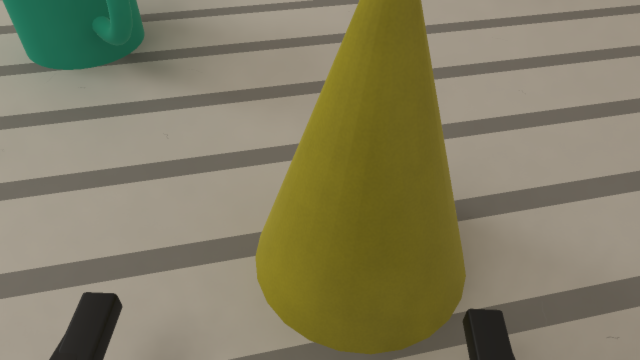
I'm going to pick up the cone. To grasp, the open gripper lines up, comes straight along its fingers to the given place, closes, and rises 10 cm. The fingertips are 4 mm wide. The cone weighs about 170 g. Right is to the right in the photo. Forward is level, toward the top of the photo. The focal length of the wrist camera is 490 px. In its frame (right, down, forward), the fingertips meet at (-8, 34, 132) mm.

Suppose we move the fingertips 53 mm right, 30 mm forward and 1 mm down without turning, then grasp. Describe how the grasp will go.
A finger hits the cone on the way in.

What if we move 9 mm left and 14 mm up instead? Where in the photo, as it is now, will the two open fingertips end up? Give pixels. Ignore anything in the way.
(68, 269) and (439, 284)
